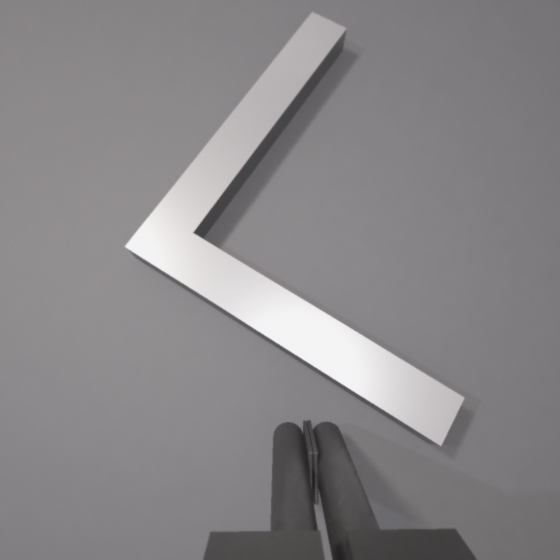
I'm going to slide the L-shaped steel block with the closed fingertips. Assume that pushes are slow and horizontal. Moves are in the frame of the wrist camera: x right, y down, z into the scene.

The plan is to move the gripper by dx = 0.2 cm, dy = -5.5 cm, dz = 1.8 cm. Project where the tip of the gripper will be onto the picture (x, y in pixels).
[309, 288]

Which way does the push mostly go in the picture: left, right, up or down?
up

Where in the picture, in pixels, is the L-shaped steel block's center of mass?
[271, 219]

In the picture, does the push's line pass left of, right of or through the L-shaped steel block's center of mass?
Right of it

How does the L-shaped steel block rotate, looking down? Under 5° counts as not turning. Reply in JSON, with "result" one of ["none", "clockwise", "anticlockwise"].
{"result": "anticlockwise"}
